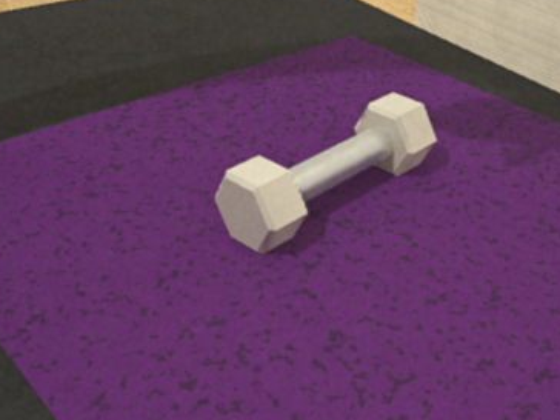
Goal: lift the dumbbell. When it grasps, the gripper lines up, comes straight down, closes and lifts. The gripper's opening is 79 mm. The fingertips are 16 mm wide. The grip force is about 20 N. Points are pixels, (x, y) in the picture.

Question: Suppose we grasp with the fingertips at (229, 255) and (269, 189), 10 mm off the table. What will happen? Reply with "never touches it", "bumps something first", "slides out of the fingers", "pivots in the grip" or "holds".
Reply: pivots in the grip
